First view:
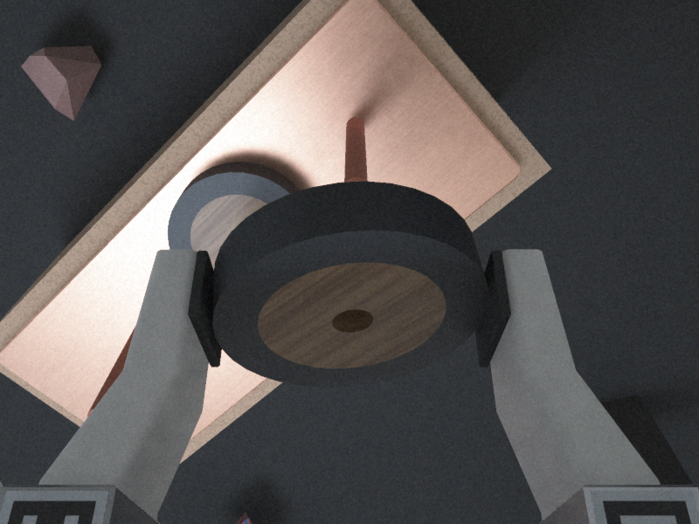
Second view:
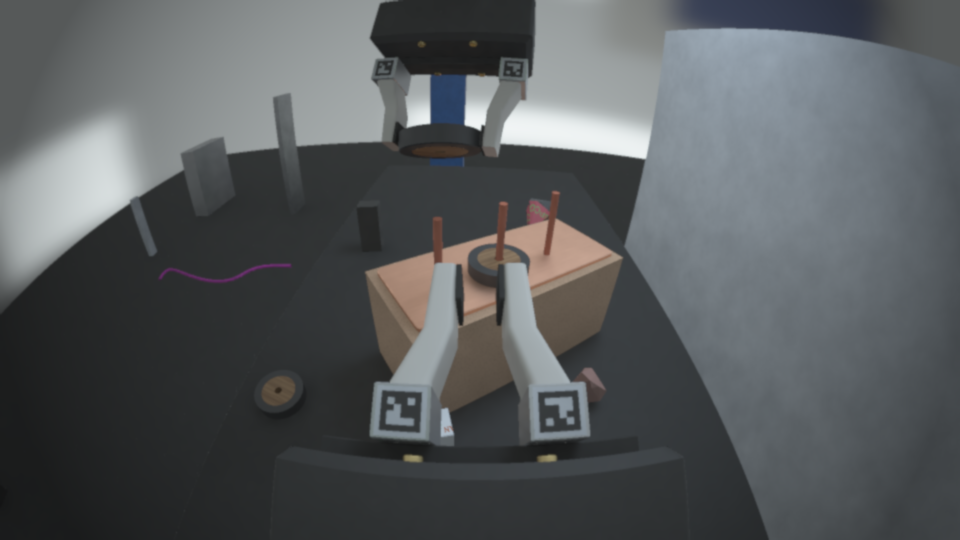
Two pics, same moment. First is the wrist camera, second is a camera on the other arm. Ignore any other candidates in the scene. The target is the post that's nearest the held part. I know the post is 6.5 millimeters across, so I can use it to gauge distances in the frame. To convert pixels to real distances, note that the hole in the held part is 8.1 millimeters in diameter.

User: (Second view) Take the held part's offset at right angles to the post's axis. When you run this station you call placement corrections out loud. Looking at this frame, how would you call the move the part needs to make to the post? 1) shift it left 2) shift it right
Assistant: 1
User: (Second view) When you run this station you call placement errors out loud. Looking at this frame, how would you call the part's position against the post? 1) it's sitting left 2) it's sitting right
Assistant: 2
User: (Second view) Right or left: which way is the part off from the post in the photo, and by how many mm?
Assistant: Right, 2.2 mm
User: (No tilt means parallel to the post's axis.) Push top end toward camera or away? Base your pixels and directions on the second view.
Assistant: toward
